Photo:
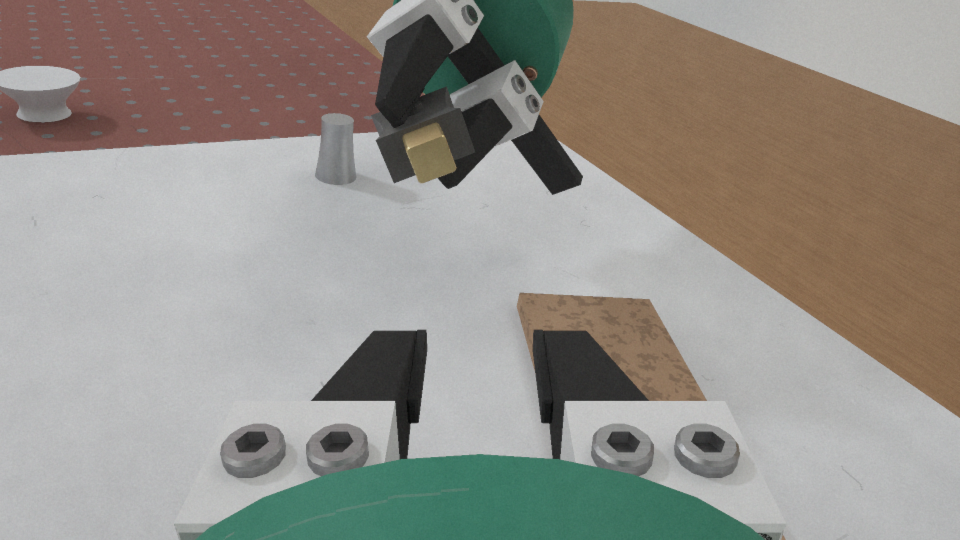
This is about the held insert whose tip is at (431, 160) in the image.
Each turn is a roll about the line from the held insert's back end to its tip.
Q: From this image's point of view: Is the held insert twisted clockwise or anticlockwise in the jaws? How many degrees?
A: 19° clockwise
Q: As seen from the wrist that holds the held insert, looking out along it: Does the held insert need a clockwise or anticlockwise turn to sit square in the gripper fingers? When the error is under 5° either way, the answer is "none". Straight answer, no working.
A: clockwise
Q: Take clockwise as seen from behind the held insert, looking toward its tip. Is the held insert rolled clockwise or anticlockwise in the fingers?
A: anticlockwise
